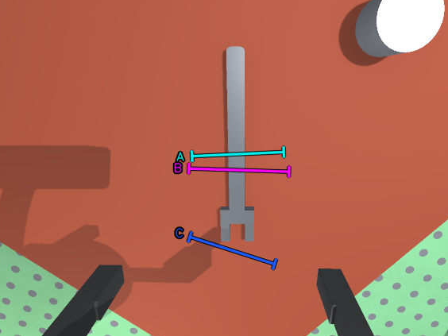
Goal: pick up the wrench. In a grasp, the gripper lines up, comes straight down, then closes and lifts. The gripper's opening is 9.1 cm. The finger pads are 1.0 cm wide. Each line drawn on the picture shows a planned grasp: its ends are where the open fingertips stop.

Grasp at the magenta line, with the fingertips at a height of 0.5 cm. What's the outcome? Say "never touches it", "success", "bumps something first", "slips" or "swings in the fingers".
success
